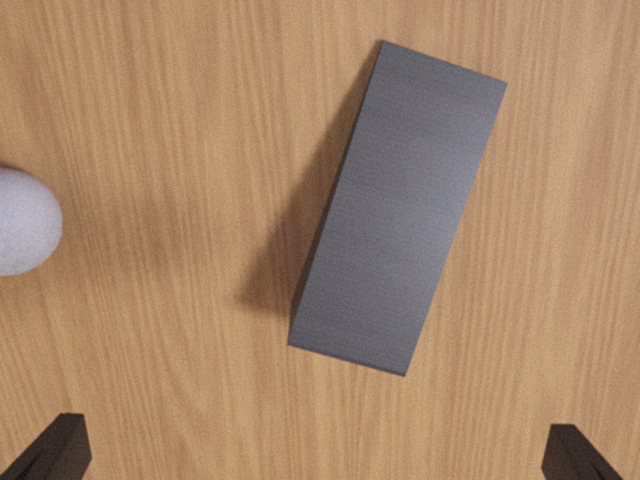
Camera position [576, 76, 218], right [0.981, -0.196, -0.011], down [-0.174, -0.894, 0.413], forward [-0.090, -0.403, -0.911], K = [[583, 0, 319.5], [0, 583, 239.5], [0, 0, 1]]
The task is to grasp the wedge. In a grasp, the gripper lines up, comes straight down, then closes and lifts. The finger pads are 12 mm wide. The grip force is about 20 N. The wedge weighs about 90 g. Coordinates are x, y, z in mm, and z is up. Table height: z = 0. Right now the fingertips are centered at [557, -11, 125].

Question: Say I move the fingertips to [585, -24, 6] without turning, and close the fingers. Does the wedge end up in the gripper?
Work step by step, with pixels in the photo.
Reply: Open fingertips: [276, 237] and [514, 243]
Their height above the table: 6 mm
Way in: clear.
The fingers overlap it by 20 mm from their tips.
Width at the pads: 52 mm
Once gripped, the pads press on it about 15° from head-on.
Weight: about 90 g
Center of mass: [378, 246], 1 mm horizontally from the middle of where it's gripped
The pads can hold that.
Answer: Yes

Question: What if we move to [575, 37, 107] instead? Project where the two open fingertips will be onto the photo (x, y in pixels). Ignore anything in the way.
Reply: [119, 180] and [592, 190]
